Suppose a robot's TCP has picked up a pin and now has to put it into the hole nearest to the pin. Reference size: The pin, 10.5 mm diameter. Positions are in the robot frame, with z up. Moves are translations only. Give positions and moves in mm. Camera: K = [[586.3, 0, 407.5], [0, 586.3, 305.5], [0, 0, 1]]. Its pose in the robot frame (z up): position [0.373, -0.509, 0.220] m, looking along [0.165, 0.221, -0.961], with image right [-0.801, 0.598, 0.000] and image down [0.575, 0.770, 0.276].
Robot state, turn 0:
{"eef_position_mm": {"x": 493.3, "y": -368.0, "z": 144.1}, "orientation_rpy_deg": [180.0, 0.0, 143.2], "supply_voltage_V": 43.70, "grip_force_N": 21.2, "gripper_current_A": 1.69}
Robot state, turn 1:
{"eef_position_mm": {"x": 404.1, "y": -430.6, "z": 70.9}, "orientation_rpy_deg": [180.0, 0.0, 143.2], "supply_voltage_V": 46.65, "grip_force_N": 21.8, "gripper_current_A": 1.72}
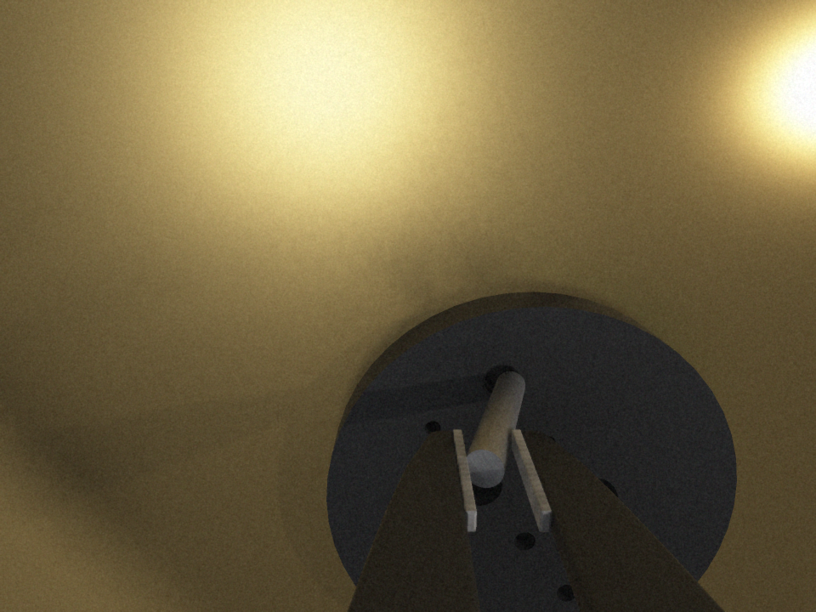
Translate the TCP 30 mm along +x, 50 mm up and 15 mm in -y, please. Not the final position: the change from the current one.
{"x": 30.0, "y": -15.0, "z": 50.0}
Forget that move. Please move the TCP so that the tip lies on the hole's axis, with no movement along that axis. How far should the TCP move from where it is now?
{"x": 2.4, "y": -1.7, "z": 0.0}
